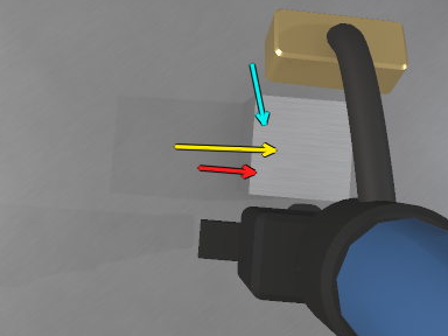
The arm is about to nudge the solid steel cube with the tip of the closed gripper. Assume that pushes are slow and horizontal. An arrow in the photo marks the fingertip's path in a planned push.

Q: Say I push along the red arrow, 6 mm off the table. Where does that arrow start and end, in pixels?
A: From (200, 167) to (253, 172)

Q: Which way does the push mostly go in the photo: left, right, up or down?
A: right

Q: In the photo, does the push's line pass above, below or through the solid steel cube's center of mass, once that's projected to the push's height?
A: Below it

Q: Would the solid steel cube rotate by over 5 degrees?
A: Yes
